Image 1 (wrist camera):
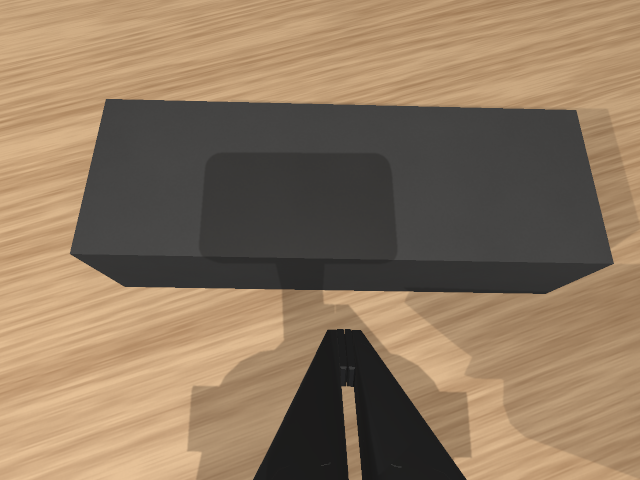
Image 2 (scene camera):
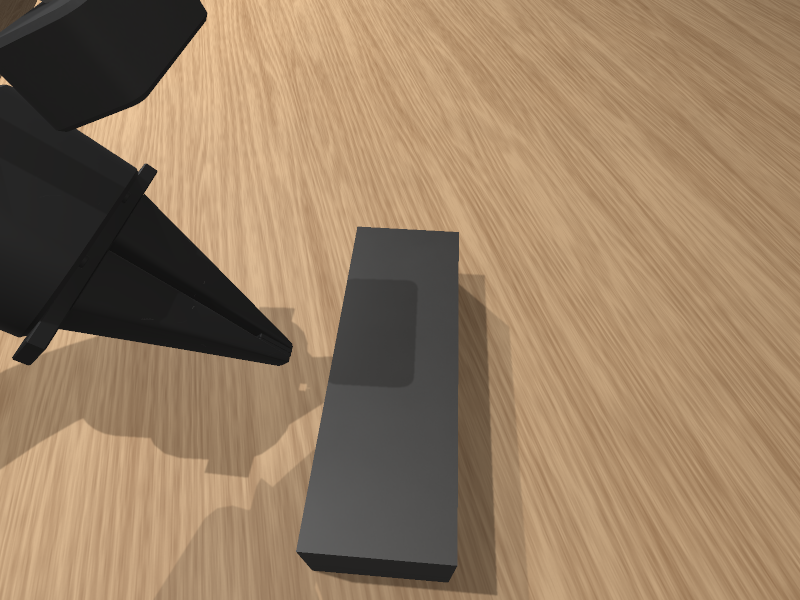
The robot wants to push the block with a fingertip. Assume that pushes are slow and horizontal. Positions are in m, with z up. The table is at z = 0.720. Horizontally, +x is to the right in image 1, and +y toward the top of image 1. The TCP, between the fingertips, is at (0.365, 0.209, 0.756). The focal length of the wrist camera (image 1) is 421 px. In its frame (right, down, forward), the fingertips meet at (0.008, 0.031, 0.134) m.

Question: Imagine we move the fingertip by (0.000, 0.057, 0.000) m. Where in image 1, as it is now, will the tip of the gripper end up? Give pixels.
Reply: (340, 178)

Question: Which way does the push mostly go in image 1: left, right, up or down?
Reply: up

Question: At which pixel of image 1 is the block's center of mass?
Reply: (339, 202)

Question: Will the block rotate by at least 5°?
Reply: No.

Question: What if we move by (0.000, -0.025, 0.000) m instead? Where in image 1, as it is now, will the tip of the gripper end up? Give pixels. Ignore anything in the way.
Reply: (345, 423)
